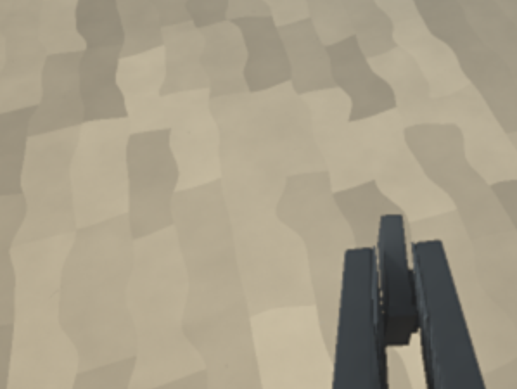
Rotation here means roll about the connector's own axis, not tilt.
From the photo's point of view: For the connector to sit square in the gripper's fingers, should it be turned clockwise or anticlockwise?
Anticlockwise

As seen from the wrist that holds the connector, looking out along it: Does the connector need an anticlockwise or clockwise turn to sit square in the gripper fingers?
Anticlockwise

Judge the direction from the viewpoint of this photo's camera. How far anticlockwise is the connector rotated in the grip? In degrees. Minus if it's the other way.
-8
